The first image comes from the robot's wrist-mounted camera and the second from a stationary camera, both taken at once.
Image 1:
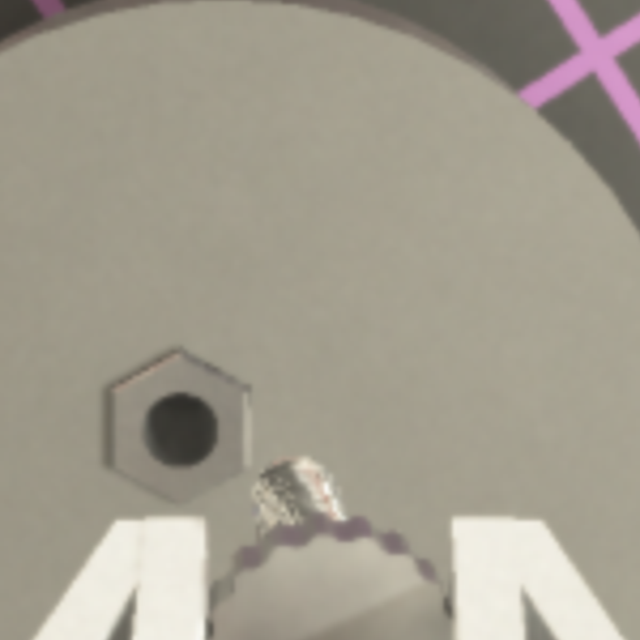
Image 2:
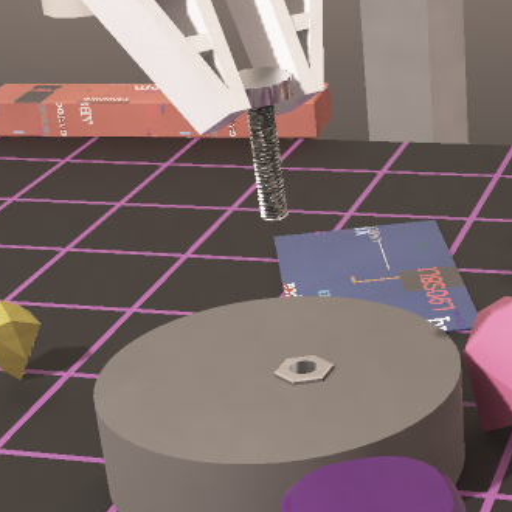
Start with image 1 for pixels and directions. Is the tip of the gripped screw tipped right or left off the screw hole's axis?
left

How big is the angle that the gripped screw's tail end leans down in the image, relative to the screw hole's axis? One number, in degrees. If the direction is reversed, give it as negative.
-1

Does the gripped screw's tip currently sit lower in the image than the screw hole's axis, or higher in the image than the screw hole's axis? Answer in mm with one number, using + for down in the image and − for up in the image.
-7
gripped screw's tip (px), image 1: (295, 496)
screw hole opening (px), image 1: (180, 430)
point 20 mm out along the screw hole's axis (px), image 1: (172, 500)
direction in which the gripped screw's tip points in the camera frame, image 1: [-0.08, -0.08, 0.99]
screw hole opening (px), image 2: (303, 367)
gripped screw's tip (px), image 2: (274, 216)
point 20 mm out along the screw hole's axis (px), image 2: (295, 289)
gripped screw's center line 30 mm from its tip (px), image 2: (256, 81)
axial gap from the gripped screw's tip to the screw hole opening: 42 mm
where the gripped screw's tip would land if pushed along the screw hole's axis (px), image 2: (292, 390)
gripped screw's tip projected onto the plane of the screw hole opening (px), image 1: (284, 348)

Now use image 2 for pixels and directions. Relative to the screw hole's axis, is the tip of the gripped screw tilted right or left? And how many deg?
right, 2°
